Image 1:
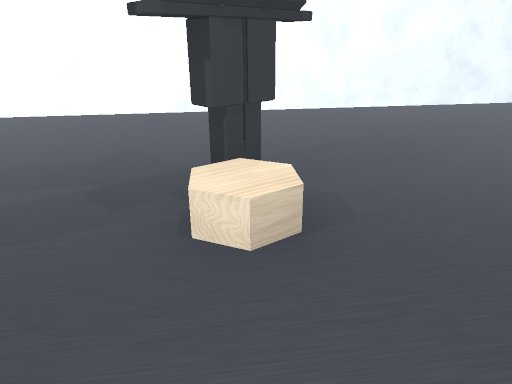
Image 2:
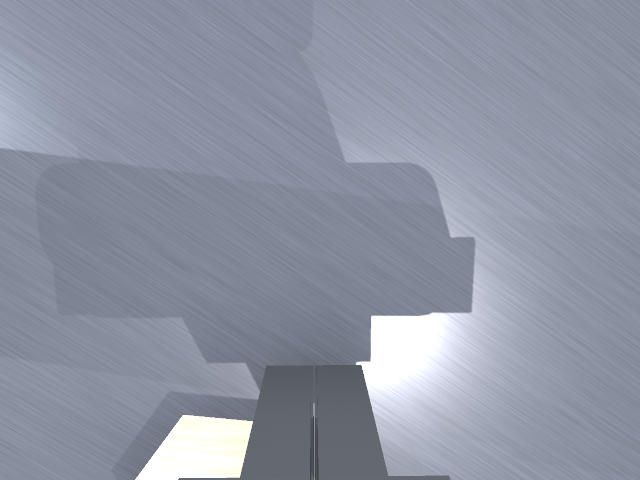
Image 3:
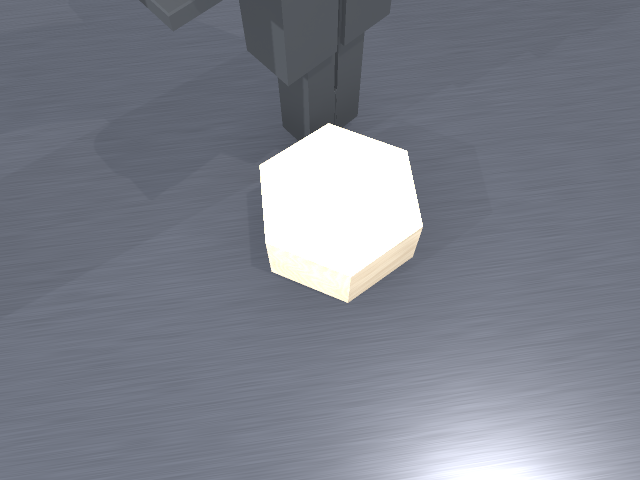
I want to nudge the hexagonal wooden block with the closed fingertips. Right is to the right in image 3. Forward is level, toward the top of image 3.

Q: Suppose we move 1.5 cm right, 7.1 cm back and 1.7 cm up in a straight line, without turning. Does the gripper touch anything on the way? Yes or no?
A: Yes
